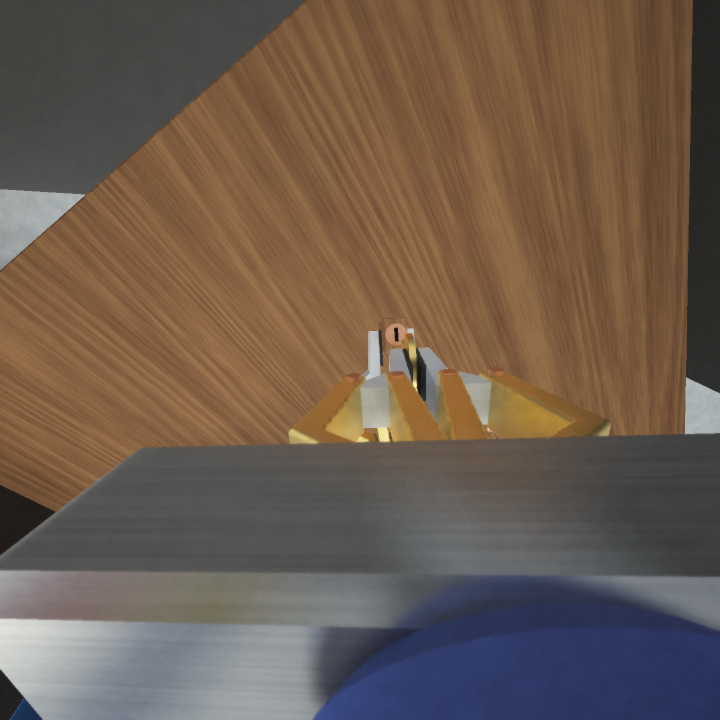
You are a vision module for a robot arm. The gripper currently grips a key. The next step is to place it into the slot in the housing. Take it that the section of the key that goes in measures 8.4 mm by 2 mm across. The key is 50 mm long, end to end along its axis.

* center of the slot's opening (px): [396, 334]
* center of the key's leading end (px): [402, 341]
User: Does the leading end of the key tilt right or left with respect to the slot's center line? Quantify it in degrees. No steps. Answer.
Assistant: right, 6°
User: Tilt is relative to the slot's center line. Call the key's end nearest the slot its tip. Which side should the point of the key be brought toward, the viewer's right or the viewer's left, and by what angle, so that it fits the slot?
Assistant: The viewer's left, 6°
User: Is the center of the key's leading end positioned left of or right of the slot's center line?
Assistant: right
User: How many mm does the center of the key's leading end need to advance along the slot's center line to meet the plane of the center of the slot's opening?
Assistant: Unclear from nearly end-on: probably 0 to 18 mm. A side view would help.
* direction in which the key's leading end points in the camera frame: [0.05, -0.33, 0.94]
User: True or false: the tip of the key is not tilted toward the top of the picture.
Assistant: False
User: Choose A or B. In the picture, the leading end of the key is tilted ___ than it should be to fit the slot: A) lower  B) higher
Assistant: B
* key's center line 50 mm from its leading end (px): [413, 372]
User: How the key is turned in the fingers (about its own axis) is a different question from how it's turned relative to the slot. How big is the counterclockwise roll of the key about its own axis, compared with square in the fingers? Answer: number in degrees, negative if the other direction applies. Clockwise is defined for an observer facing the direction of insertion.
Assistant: 0
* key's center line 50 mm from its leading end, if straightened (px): [428, 336]
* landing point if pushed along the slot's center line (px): [398, 342]
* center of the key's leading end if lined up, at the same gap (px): [400, 333]
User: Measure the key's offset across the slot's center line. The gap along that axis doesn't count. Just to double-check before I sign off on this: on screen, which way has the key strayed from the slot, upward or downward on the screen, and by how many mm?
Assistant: Downward, 5.4 mm
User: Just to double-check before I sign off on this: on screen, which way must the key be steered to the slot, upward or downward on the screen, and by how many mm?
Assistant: Upward, 5.4 mm
